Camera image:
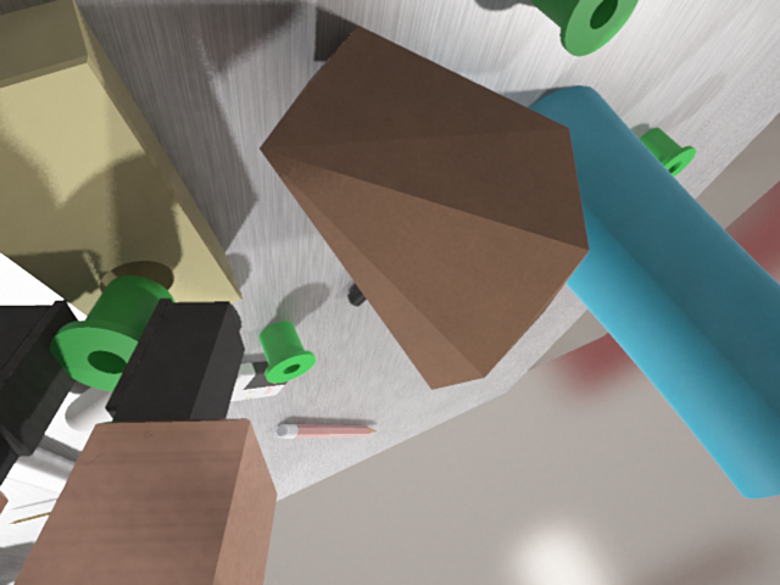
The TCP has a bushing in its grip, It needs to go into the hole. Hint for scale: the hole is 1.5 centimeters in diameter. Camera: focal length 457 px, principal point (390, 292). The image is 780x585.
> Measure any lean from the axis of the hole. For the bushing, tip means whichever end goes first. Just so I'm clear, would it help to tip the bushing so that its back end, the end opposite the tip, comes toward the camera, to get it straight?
No

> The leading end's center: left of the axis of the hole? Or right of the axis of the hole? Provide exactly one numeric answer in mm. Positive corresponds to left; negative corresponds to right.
0.4

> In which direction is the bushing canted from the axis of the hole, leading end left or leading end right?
Right

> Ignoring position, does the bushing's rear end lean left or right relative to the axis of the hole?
Left

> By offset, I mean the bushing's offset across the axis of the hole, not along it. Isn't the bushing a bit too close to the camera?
No

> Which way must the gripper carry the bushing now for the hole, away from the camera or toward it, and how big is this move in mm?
Toward the camera, 1.5 mm.

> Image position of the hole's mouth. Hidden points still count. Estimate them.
(138, 283)

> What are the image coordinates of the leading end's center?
(141, 300)

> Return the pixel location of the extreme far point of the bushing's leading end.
(144, 323)

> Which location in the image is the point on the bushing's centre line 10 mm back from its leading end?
(123, 334)

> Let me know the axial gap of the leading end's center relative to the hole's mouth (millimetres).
3.9

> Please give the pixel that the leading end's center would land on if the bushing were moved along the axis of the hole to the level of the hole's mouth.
(137, 287)

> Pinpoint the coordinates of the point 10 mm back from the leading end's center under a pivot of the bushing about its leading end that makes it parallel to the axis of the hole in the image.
(151, 337)
